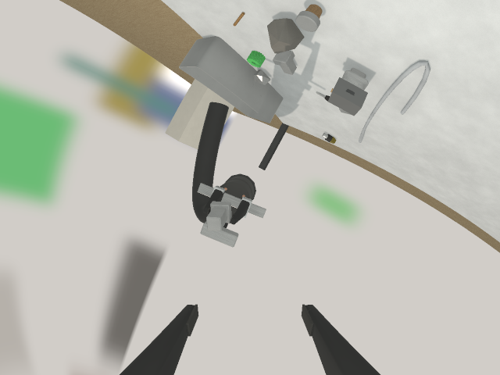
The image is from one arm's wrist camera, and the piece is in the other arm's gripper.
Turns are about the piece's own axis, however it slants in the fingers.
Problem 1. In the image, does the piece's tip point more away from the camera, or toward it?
toward
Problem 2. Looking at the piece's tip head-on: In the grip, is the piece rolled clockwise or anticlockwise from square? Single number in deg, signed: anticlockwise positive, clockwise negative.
+22
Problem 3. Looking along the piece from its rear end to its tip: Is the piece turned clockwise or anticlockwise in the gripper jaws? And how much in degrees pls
clockwise, 22 deg
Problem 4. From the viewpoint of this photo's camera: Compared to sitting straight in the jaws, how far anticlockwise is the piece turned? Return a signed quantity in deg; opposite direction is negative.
+22
